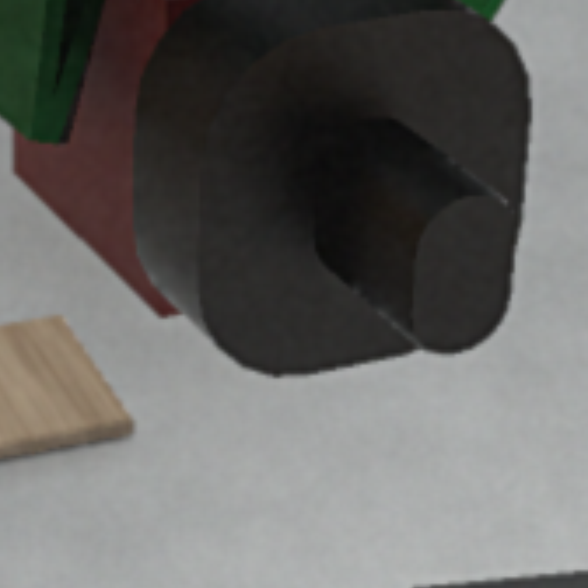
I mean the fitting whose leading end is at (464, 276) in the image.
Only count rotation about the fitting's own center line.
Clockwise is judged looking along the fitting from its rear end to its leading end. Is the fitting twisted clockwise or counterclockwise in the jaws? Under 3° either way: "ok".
Clockwise
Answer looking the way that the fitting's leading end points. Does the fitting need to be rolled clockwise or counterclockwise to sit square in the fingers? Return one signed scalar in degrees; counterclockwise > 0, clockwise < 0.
16.7
